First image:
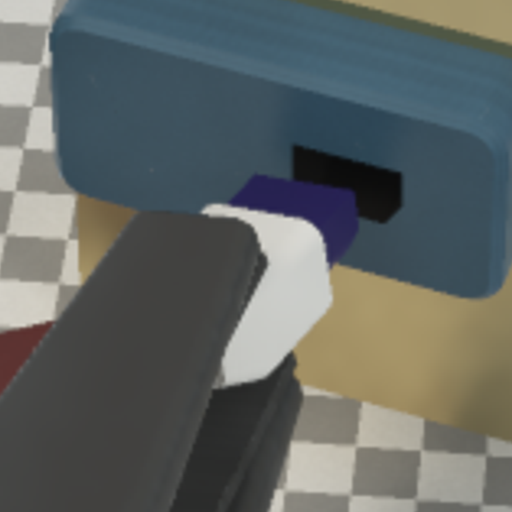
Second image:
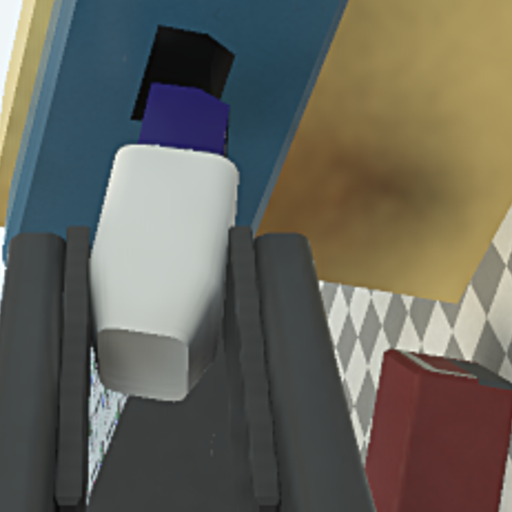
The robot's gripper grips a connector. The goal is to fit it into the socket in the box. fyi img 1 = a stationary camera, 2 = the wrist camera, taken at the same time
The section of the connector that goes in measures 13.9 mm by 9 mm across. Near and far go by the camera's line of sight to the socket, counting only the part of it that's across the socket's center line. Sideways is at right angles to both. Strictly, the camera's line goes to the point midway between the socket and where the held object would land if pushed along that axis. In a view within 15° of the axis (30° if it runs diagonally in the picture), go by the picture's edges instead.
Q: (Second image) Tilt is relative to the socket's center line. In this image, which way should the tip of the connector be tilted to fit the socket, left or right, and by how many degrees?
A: Left, 10 degrees
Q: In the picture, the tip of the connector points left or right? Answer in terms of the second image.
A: right
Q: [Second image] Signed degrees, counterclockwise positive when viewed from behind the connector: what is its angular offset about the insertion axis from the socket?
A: +13
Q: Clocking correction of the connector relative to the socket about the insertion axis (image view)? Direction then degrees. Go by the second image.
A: CW 13 deg
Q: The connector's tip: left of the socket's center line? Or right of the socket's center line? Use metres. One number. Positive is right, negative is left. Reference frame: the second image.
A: +0.0005
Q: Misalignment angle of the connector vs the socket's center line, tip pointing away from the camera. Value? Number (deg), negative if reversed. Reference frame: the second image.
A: -6
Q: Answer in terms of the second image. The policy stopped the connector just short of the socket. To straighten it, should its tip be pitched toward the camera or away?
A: Its tip should be pitched away from the camera.
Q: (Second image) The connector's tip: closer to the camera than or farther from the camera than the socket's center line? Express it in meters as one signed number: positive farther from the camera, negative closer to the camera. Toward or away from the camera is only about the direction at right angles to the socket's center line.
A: +0.0034
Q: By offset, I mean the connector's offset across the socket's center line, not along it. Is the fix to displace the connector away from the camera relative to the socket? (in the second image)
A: No
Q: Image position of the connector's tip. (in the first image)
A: [309, 212]
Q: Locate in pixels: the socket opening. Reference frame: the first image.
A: [346, 186]
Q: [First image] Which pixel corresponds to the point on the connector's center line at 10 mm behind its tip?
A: [270, 254]
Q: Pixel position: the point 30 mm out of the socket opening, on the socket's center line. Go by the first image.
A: [258, 352]
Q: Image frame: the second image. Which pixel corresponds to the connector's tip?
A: [190, 128]
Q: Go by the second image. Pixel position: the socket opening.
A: [184, 80]
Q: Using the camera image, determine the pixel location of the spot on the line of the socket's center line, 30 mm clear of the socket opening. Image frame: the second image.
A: [190, 274]
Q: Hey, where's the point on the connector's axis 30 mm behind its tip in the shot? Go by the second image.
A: [145, 349]
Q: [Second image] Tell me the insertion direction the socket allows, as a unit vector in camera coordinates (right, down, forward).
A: [0.02, -0.59, 0.81]
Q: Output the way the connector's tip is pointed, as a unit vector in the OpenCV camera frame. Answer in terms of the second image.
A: [0.18, -0.66, 0.73]
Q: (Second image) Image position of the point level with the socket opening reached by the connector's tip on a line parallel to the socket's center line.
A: [189, 102]
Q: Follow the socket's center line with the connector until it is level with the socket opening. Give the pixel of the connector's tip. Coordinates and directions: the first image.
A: [322, 188]
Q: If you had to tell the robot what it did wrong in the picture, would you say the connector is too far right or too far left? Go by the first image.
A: I'd say it's too far left.
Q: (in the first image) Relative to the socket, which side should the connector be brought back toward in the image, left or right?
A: Right
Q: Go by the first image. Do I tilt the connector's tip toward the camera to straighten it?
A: Yes.
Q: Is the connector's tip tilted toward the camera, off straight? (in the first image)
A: No.
